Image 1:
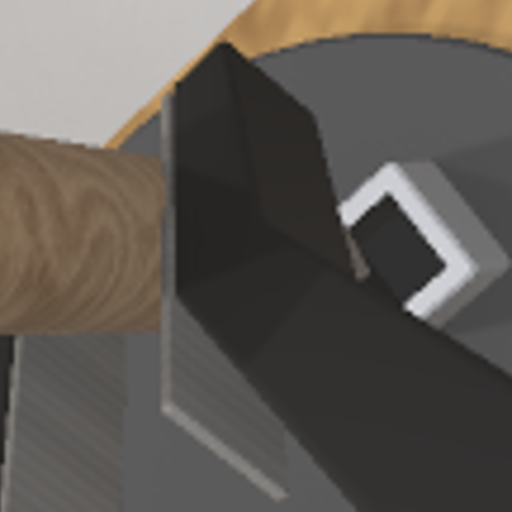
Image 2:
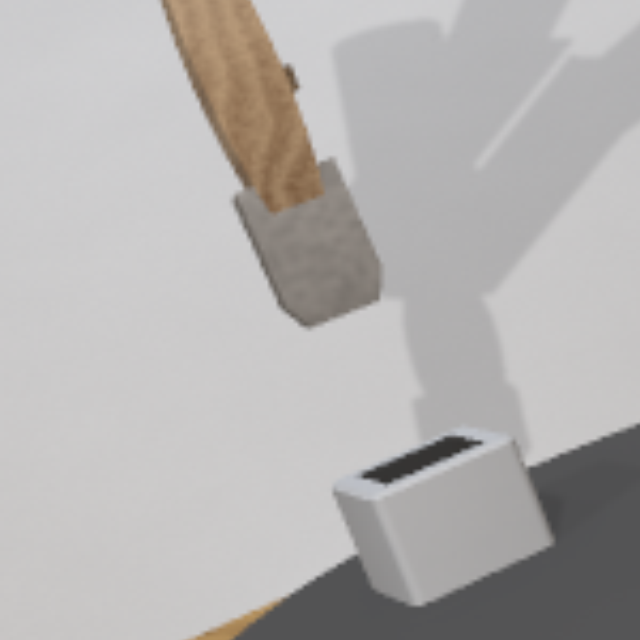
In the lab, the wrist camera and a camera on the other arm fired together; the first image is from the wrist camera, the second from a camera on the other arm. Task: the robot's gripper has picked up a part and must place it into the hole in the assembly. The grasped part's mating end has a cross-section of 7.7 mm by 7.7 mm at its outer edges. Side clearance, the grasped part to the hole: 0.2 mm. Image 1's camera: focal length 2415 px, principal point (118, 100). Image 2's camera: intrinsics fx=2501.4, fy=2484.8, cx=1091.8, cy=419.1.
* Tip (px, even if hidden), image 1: (316, 255)
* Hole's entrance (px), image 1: (383, 259)
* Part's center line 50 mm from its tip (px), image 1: (80, 239)
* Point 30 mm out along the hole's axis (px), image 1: (240, 283)
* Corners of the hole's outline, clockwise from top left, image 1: (323, 252), (388, 193), (445, 266), (378, 324)
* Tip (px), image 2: (342, 315)
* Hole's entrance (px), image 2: (420, 459)
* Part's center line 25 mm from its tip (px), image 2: (208, 13)
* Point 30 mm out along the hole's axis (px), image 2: (275, 101)
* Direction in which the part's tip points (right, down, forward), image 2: [0.36, 0.92, 0.16]
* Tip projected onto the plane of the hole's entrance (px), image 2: (404, 465)
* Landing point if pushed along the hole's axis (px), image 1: (374, 246)

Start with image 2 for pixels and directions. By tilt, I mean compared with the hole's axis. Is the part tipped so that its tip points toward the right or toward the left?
Its tip points toward the right.

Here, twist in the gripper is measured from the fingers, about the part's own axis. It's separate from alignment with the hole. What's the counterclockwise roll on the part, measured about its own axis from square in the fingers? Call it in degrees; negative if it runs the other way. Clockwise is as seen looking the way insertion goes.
-9

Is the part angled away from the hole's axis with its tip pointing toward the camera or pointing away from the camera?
Toward

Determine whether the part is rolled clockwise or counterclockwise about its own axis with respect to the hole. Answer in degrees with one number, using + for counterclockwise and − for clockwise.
-9

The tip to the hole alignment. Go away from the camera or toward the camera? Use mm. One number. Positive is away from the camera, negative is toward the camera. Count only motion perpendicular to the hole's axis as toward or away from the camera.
0.3

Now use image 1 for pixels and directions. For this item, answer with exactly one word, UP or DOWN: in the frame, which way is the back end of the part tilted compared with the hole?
UP

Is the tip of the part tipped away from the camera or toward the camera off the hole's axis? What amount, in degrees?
Away, 6°

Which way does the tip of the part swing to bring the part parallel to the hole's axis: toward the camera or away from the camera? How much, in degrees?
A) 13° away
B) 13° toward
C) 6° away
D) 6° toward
D
